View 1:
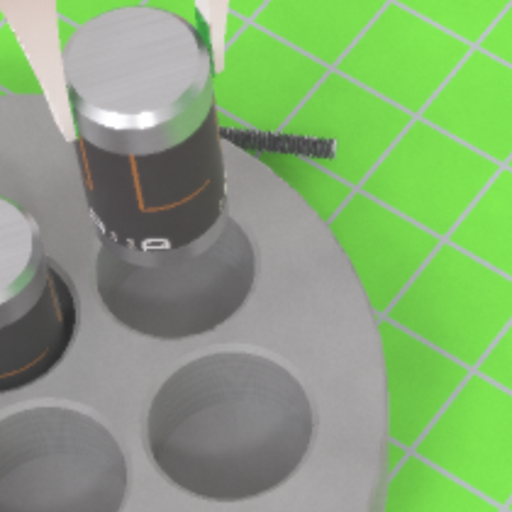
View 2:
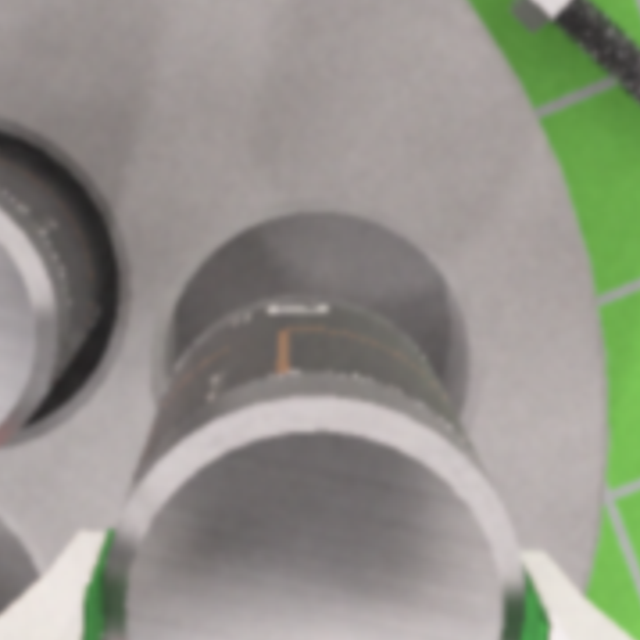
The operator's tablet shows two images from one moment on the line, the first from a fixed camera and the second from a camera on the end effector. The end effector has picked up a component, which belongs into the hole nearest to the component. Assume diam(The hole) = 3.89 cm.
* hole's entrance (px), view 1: [174, 264]
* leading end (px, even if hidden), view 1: [160, 213]
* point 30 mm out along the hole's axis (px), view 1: [162, 196]
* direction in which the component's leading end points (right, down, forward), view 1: [0.02, 0.47, 0.88]
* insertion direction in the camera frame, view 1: [0.02, 0.47, 0.88]
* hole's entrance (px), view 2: [316, 370]
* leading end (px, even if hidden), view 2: [302, 438]
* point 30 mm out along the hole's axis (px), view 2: [323, 422]
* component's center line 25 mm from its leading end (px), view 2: [306, 497]
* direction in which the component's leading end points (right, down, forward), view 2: [0.01, -0.27, 0.96]
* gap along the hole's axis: 28 mm
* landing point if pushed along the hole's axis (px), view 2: [299, 388]
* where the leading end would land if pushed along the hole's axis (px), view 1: [171, 275]

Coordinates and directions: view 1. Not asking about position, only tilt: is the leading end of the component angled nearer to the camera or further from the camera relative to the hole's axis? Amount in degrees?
0°

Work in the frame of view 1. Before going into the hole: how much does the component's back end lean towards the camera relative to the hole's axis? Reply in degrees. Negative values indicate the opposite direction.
0

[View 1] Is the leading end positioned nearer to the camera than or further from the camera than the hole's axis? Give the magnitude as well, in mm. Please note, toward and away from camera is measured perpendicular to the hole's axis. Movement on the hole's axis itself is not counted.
3 mm nearer
